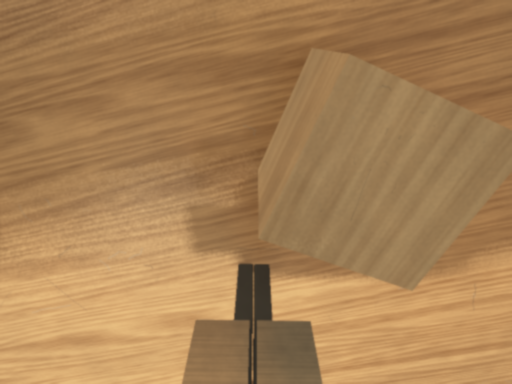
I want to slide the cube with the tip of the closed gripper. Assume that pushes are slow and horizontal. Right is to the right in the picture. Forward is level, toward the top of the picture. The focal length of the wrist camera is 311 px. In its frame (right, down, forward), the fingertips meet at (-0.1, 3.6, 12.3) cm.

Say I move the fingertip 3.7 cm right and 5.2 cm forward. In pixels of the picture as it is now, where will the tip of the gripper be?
(367, 157)

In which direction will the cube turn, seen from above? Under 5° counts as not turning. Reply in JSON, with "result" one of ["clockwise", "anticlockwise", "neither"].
{"result": "anticlockwise"}

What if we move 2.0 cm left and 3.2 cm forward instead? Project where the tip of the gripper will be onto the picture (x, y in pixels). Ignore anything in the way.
(196, 211)

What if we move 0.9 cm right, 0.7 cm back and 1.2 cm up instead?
(277, 319)

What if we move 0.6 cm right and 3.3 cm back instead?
(266, 340)
